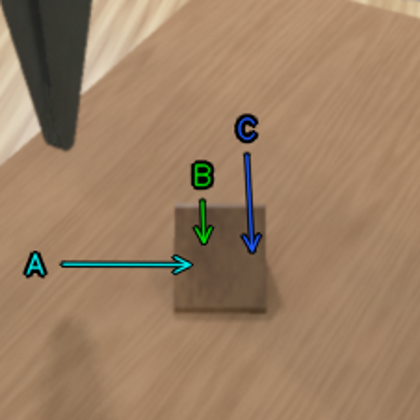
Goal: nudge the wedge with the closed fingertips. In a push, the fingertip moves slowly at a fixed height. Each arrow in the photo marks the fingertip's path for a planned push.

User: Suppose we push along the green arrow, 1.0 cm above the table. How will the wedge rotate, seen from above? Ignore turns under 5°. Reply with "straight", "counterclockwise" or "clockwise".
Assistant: counterclockwise
